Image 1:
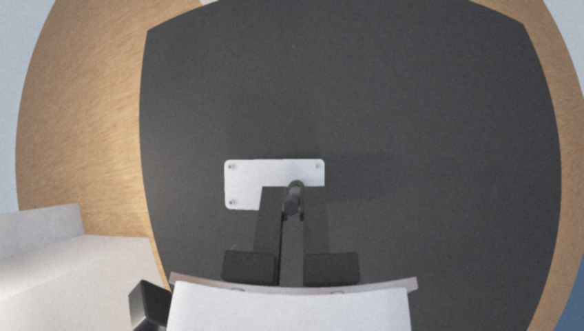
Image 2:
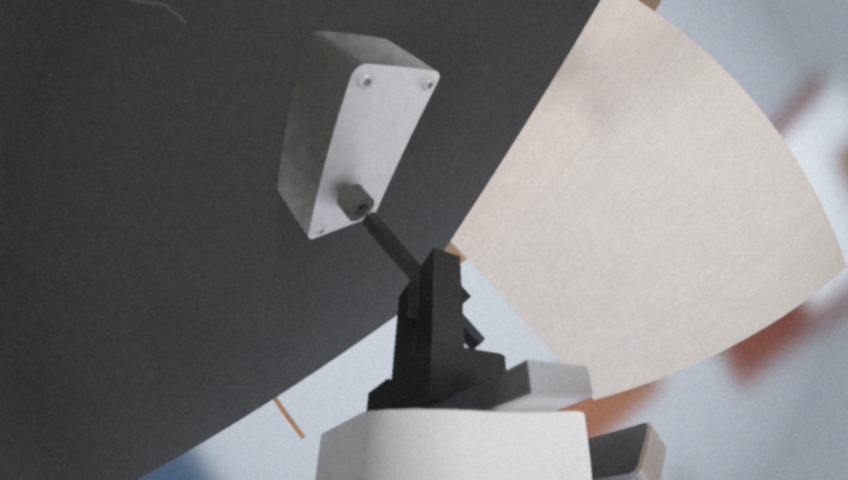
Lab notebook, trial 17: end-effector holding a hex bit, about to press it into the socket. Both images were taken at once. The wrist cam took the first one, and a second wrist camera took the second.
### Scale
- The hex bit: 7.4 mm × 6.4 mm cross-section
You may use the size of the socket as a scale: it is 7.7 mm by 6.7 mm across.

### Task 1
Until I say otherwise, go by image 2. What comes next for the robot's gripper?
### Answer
It's lined up and straight, so slide it straight in.
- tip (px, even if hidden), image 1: (296, 190)
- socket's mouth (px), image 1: (296, 189)
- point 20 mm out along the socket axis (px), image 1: (295, 192)
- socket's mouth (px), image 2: (361, 210)
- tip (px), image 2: (368, 217)
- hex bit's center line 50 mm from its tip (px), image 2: (450, 313)
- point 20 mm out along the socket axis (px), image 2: (391, 245)
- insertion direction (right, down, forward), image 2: [-0.65, -0.71, 0.27]
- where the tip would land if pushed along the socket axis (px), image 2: (361, 210)
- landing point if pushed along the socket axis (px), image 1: (296, 189)
